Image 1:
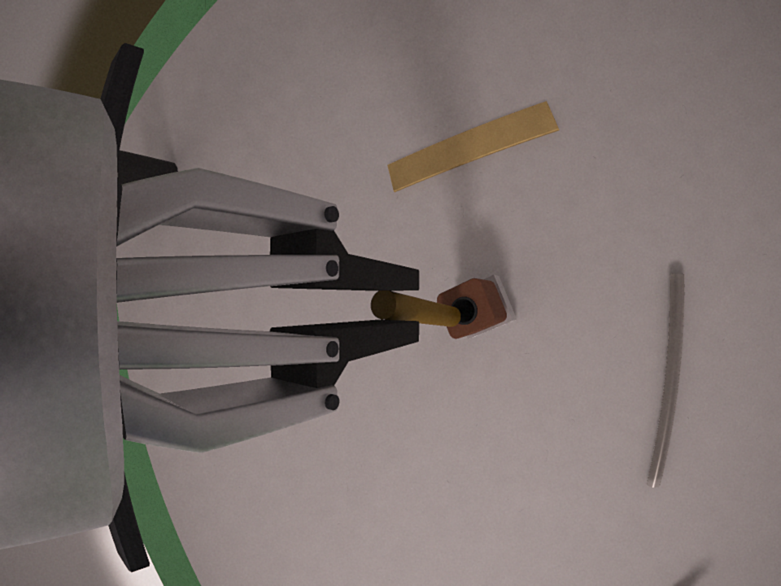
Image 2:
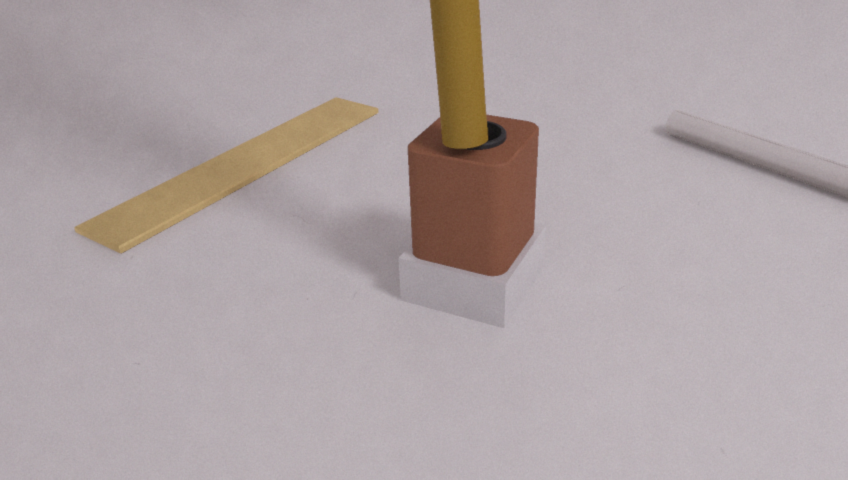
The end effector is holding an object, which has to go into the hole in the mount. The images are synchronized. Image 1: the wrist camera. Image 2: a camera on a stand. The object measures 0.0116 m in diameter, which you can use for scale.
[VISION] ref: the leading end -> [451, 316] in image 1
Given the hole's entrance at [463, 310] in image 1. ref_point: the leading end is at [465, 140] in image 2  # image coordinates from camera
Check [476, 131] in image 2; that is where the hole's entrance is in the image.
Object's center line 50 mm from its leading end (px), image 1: [413, 309]
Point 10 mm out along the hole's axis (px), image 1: [457, 311]
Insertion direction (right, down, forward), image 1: [0.50, 0.00, 0.86]
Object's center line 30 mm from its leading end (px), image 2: [455, 20]
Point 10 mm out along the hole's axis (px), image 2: [476, 95]
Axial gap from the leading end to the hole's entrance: 1 mm
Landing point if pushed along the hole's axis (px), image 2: [465, 143]
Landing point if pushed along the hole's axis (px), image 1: [451, 316]
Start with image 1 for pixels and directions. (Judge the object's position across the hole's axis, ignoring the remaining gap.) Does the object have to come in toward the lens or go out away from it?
in
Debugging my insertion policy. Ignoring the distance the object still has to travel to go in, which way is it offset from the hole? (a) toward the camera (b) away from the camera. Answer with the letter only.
b
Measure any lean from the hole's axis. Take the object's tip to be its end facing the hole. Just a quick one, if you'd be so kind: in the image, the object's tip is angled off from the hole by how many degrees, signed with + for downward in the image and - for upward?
+6.1°
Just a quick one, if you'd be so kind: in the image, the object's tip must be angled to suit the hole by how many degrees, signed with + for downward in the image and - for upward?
-6.1°
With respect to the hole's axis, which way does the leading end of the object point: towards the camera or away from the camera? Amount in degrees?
Away, 1.3°
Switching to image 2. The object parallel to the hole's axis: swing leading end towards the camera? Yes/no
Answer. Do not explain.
No
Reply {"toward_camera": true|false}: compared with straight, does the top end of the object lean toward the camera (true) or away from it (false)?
{"toward_camera": false}
